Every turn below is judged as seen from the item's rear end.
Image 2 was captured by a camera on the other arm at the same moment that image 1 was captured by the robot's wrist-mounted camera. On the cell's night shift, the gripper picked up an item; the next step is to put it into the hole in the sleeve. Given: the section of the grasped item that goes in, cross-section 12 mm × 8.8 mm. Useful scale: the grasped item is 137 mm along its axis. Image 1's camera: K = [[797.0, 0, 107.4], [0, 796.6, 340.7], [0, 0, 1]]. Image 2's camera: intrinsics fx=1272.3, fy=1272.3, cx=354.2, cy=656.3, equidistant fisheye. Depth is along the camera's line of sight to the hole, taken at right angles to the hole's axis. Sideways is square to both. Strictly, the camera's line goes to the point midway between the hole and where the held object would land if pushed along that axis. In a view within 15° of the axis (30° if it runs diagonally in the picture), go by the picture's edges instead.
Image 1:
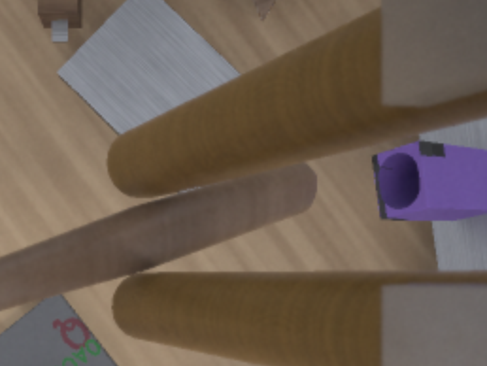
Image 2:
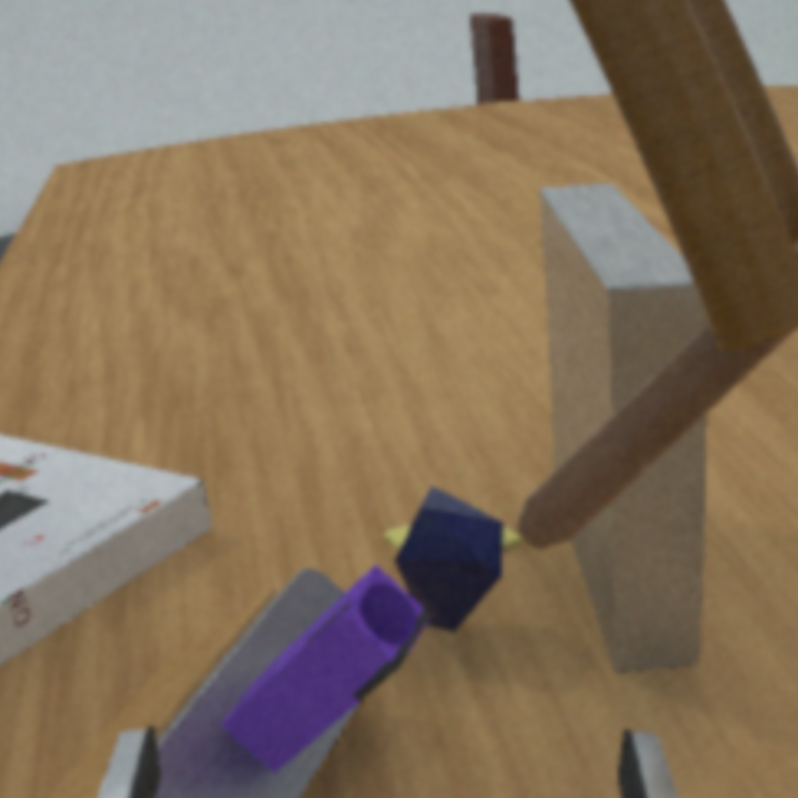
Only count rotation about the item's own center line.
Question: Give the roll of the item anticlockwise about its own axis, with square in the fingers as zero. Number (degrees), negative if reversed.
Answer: -11.6
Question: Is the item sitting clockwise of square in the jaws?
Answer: yes
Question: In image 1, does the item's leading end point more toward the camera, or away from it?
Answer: away
